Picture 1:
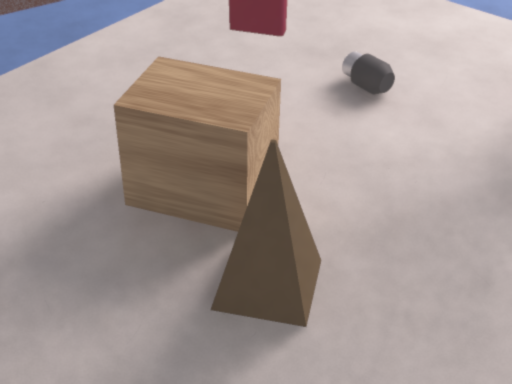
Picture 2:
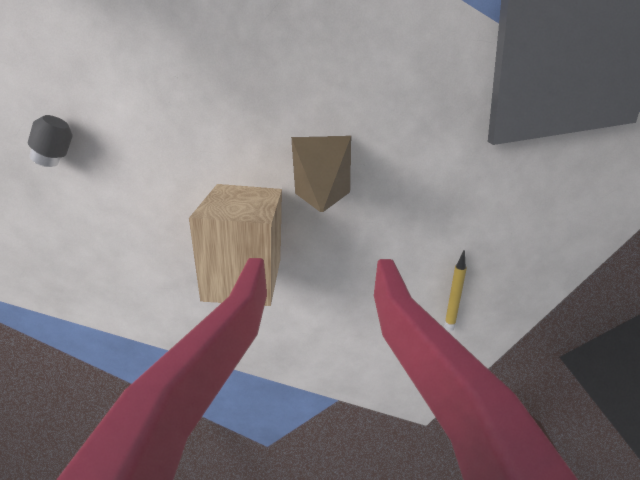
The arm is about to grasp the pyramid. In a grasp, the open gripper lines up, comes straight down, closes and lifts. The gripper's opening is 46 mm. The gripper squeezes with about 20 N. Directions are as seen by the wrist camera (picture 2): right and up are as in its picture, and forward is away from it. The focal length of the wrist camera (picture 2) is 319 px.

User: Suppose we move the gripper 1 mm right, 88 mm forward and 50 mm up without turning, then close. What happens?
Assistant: It's held firmly, and lifts cleanly.

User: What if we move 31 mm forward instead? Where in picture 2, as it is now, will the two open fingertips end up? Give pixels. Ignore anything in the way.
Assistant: (275, 270) and (364, 271)

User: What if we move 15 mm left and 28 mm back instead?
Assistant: (207, 288) and (345, 289)

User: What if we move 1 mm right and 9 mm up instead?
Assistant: (267, 257) and (377, 258)

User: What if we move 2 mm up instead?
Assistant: (265, 274) and (375, 275)

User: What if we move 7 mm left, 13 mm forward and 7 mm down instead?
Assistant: (255, 289) and (355, 290)

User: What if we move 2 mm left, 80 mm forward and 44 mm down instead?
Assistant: (282, 329) and (351, 330)

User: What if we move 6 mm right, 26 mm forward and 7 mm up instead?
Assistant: (286, 258) and (378, 259)

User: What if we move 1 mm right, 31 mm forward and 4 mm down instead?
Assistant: (277, 279) and (366, 280)
